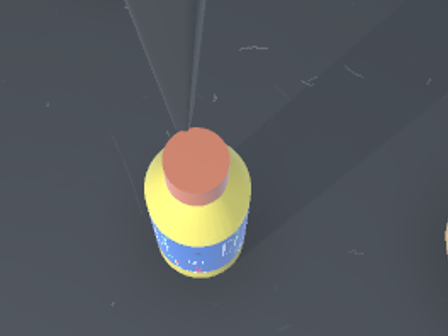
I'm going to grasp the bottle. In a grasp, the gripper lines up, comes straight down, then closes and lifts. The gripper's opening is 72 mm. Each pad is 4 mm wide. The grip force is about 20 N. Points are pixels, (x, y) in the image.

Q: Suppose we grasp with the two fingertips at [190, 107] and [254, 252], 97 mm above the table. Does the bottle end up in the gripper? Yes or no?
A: No
